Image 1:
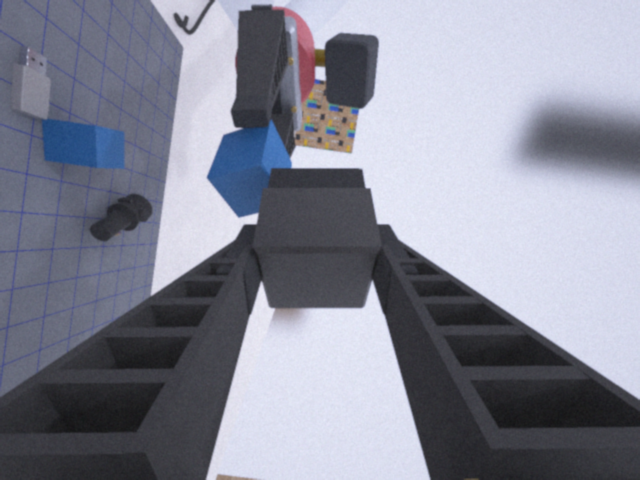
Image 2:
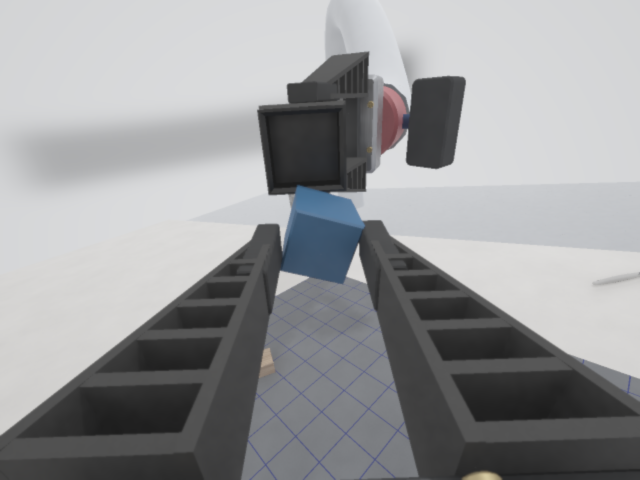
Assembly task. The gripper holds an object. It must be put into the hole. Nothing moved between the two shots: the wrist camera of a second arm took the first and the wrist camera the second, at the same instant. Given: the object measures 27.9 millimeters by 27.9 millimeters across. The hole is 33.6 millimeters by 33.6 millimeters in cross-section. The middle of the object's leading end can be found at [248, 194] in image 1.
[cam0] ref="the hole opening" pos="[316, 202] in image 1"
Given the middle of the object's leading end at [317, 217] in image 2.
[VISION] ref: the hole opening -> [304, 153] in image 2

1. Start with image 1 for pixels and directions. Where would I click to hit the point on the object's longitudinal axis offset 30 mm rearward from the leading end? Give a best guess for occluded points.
[257, 156]
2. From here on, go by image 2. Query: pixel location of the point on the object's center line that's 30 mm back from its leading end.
[320, 242]
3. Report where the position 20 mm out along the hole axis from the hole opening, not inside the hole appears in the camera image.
[304, 161]
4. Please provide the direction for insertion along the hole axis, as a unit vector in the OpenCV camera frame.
[-0.03, -0.44, 0.90]
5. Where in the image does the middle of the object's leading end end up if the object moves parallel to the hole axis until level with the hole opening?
[317, 216]
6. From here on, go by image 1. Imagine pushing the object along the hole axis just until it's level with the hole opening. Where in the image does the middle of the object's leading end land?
[248, 195]
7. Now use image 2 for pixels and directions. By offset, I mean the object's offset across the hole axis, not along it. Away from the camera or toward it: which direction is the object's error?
Away from the camera.
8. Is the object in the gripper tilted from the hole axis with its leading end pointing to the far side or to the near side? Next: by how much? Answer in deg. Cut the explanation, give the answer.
far side, 0.8°
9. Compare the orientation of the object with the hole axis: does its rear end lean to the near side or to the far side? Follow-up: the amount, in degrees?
near side, 0.8°
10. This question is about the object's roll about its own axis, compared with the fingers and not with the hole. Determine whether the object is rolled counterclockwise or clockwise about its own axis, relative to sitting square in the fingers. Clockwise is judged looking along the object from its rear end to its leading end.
clockwise
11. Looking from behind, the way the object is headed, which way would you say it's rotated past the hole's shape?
Clockwise.
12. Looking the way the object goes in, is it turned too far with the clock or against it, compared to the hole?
With it
